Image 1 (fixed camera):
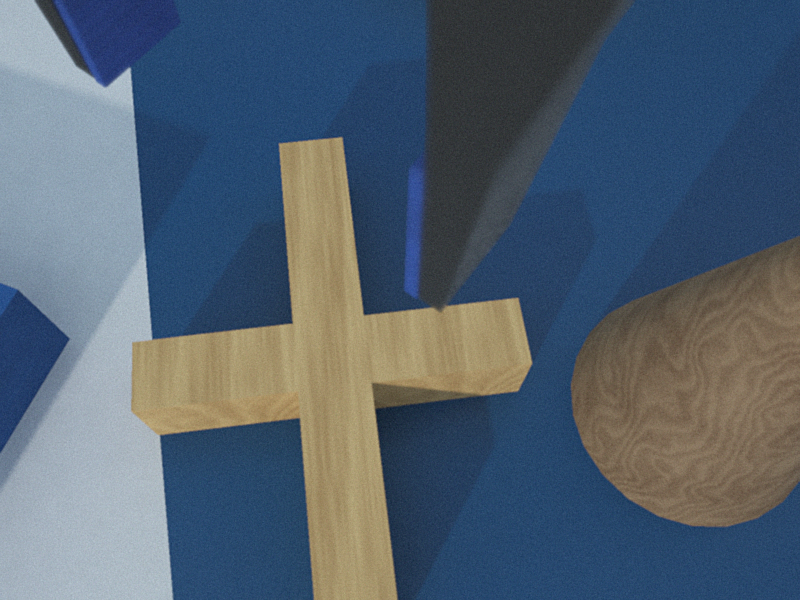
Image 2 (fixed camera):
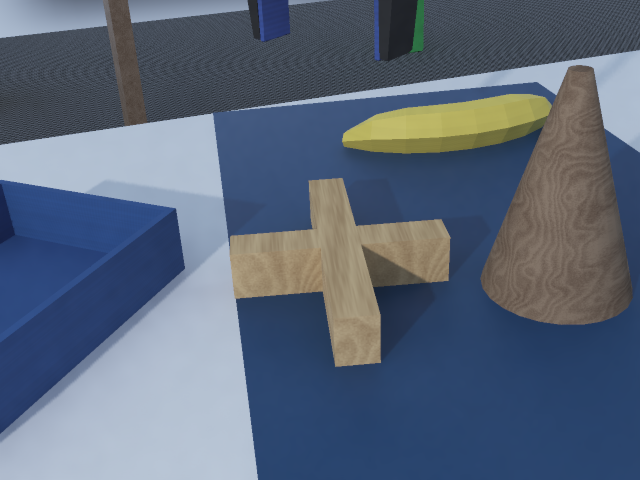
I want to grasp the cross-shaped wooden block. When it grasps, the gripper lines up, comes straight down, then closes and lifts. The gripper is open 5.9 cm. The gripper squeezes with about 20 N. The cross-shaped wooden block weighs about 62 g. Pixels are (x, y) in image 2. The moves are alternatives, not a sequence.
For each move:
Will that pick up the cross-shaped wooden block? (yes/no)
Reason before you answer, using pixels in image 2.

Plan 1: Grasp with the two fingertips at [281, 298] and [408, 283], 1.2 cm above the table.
Way in: clear.
The fingers overlap it by 1.2 cm from their tips.
Width at the pads: 1.9 cm
Once gripped, the pads press on it head-on.
Weight: about 62 g
Center of mass: [339, 258], 2.9 cm horizontally from the middle of where it's gripped
The pads can hold that.
Answer: yes

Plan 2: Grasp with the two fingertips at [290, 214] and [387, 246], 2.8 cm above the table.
Way in: clear.
Between the pads: nothing. They close 0.4 cm short of it.
Answer: no

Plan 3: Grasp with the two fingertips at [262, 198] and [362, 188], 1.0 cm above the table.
Way in: clear.
Between the pads: nothing. They close 0.4 cm to the side of it.
Answer: no

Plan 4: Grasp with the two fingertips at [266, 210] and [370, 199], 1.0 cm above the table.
Way in: clear.
The fingers overlap it by 1.4 cm from their tips.
Width at the pads: 1.8 cm
Once gripped, the pads press on it head-on.
Weight: about 62 g
Center of mass: [339, 258], 6.5 cm horizontally from the middle of where it's gripped
The pads can hold that.
Answer: yes

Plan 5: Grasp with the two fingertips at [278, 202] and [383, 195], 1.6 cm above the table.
Way in: clear.
The fingers overlap it by 0.8 cm from their tips.
Width at the pads: 1.8 cm
Once gripped, the pads press on it head-on.
Weight: about 62 g
Center of mass: [339, 258], 6.1 cm horizontally from the middle of where it's gripped
The pads can hold that.
Answer: yes

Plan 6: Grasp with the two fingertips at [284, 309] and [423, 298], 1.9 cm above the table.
Way in: clear.
The fingers overlap it by 0.5 cm from their tips.
Width at the pads: 1.9 cm
Once gripped, the pads press on it head-on.
Weight: about 62 g
Center of mass: [339, 258], 5.2 cm horizontally from the middle of where it's gripped
The pads can hold that.
Answer: yes

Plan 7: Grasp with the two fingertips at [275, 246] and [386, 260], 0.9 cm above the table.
Way in: a finger hits the cross-shaped wooden block at [394, 225].
Answer: no

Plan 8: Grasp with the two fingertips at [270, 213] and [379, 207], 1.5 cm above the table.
Way in: clear.
The fingers overlap it by 0.9 cm from their tips.
Width at the pads: 1.9 cm
Once gripped, the pads press on it head-on.
Weight: about 62 g
Center of mass: [339, 258], 4.8 cm horizontally from the middle of where it's gripped
The pads can hold that.
Answer: yes
